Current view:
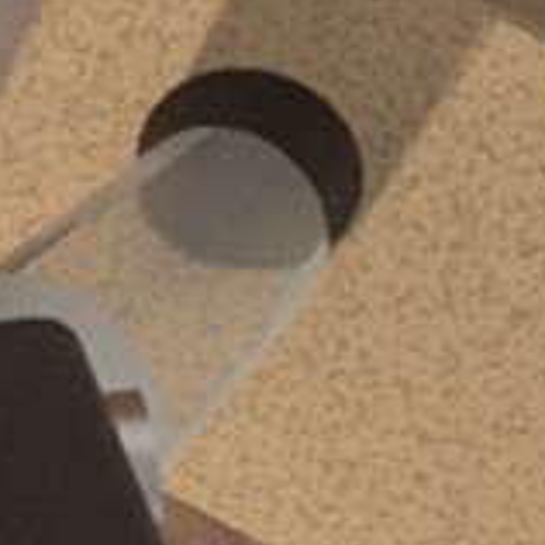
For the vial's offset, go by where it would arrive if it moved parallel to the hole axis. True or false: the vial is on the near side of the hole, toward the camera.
False
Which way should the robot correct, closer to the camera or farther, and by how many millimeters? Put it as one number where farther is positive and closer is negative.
-5.3 mm
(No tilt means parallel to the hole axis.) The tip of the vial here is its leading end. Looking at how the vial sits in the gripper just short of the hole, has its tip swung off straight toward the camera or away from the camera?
Its tip has swung 7° away from the camera.
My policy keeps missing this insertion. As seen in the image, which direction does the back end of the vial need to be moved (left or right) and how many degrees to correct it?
Right, 12 degrees
